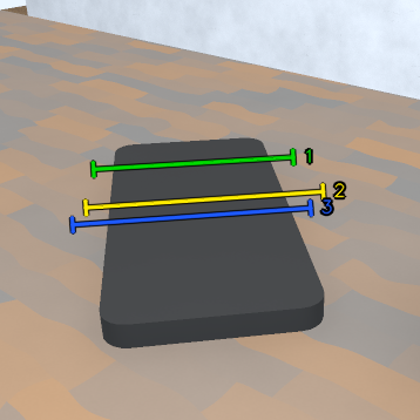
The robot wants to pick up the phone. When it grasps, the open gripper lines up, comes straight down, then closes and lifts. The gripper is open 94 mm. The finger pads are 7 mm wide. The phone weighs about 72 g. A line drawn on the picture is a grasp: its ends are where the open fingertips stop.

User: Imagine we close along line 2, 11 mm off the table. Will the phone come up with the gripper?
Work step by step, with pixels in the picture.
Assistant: Open fingertips: (85, 207) and (323, 191)
Way in: clear.
Between the pads: nothing. They close 2 mm short of it.
Answer: No
